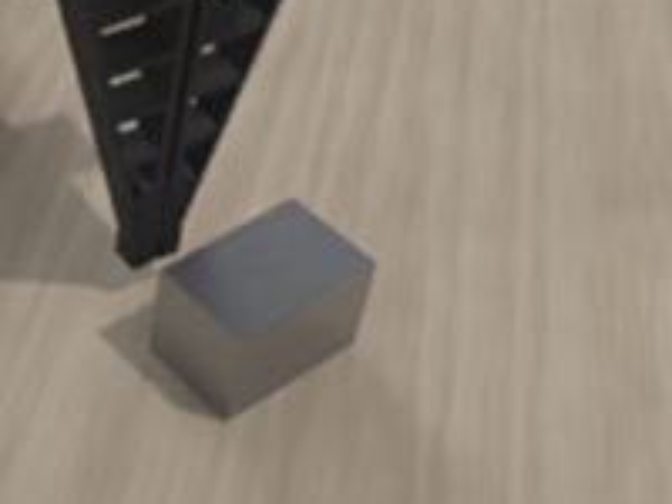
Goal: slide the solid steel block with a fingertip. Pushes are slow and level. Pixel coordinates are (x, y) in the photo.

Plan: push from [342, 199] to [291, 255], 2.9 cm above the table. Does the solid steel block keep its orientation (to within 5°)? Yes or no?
Yes
